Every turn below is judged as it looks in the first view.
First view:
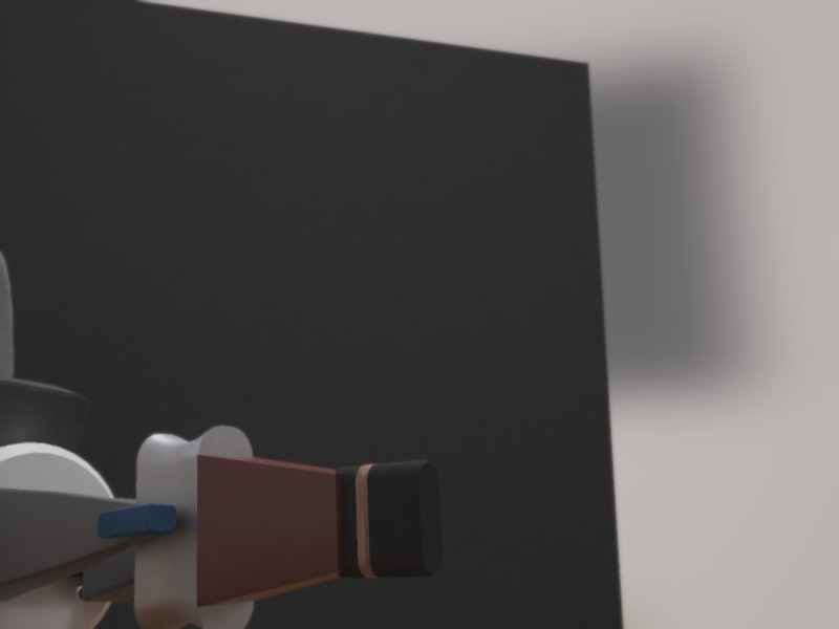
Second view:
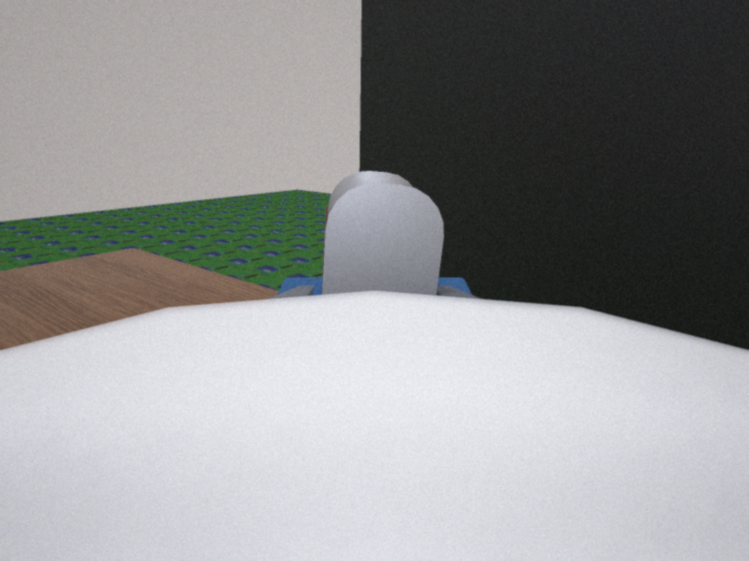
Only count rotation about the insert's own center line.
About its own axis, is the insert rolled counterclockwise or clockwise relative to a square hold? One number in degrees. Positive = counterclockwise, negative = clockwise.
5
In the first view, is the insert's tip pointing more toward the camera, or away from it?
Toward
